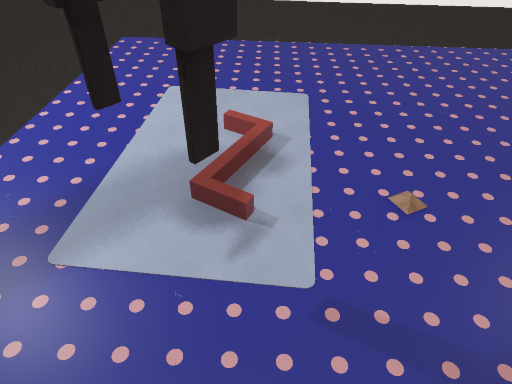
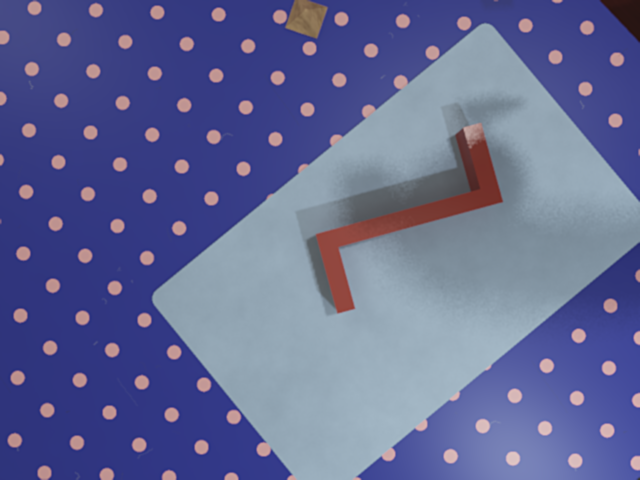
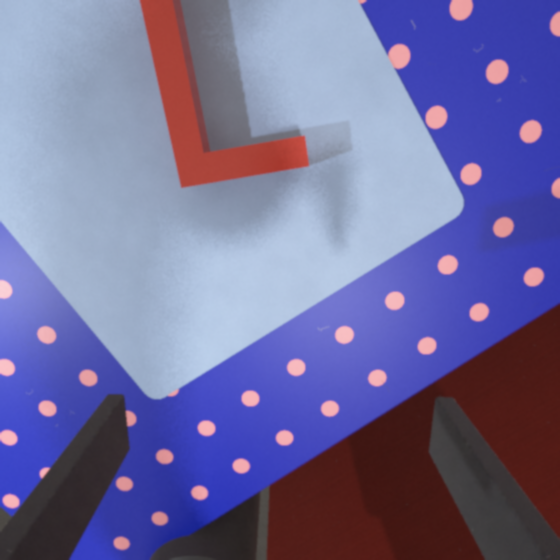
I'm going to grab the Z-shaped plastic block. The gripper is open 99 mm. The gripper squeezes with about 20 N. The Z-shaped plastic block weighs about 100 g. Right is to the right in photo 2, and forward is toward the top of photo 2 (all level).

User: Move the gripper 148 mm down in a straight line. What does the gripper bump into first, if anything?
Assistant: The table
